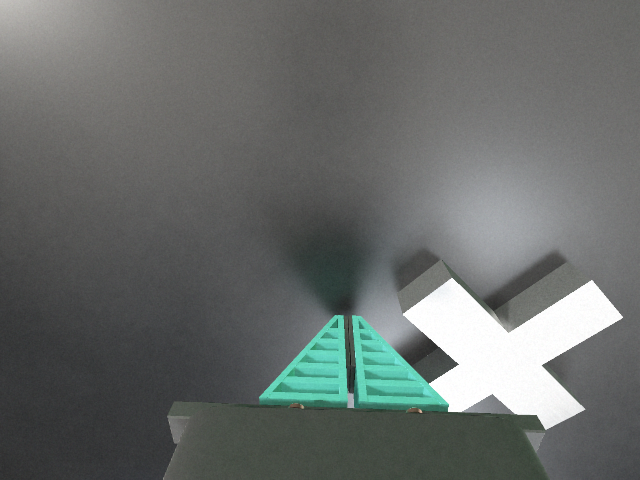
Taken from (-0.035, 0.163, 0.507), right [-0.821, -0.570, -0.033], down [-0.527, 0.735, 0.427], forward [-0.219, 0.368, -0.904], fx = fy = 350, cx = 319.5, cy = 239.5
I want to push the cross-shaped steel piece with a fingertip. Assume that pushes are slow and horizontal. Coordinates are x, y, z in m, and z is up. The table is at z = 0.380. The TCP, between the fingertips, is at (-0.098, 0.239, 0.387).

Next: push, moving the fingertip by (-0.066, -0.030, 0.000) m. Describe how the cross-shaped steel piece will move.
It slides along with almost no turn.

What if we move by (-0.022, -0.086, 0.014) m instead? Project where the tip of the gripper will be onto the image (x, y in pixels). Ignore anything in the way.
(565, 217)

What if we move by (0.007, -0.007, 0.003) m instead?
(345, 313)
